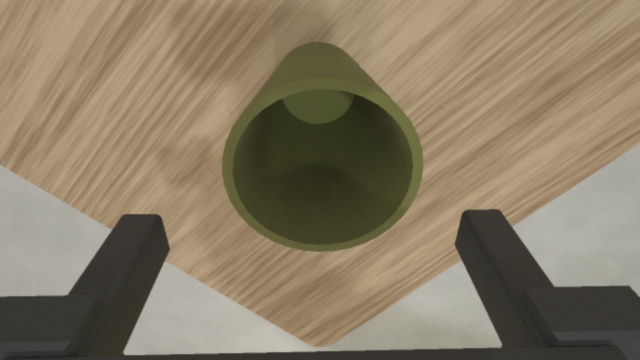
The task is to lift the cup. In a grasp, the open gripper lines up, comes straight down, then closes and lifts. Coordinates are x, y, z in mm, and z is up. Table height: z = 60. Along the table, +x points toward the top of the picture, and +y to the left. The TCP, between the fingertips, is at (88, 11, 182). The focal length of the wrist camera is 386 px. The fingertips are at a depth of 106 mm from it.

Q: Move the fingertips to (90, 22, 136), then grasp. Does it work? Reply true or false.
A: false
